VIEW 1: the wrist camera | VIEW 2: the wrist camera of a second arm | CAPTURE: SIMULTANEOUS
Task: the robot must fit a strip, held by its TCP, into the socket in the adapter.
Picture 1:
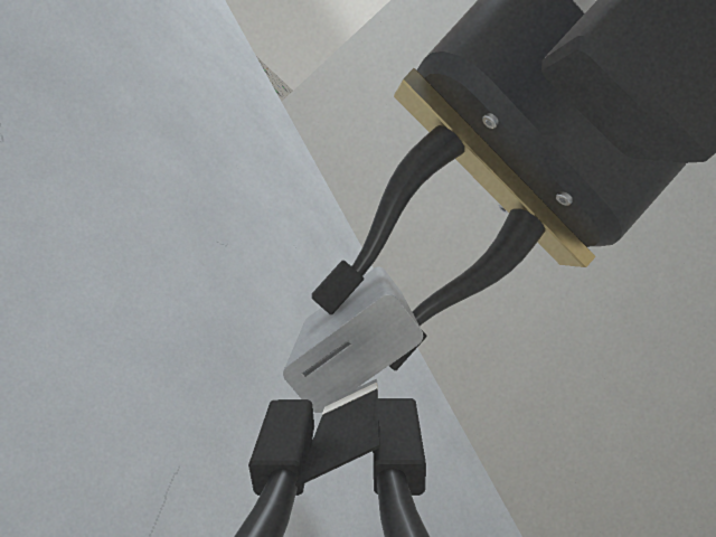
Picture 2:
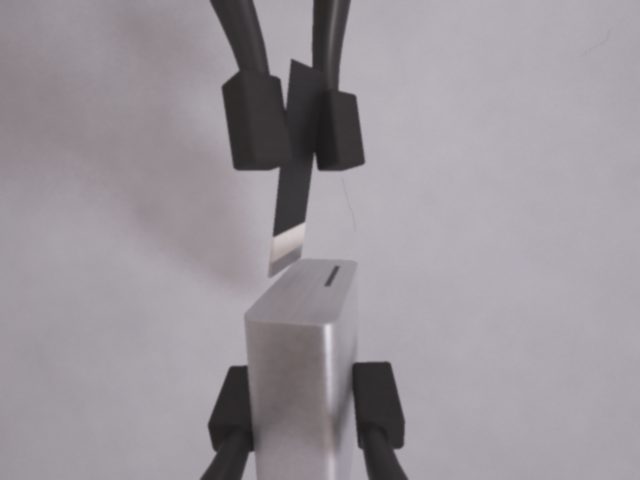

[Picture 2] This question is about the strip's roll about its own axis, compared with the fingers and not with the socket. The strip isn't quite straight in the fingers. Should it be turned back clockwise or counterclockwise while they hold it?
It should be turned back clockwise, 24.5 degrees.
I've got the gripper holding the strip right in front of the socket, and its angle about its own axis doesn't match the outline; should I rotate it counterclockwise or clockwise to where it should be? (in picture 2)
Rotate it 11.1° counterclockwise.
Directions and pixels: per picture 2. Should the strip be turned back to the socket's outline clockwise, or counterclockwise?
counterclockwise
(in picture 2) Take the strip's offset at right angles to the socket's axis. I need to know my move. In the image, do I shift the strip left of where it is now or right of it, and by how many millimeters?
Right of it, 11.5 mm
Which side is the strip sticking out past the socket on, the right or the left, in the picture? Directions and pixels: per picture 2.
left
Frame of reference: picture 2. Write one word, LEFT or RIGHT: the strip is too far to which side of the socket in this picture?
LEFT
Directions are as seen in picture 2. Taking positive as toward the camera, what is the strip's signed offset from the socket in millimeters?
-2.5 mm
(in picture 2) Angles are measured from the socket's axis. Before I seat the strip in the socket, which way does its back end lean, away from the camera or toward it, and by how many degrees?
Toward the camera, by 7.6 degrees.
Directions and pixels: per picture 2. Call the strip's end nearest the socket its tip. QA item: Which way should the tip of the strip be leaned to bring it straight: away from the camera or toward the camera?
The tip should be leaned 7.6° toward the camera.
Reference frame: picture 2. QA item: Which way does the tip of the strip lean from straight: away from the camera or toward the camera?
The tip leans 7.6° away from the camera.
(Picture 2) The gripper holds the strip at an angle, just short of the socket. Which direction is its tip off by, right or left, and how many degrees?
Left, 9.3 degrees
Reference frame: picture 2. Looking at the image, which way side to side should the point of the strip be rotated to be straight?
Right
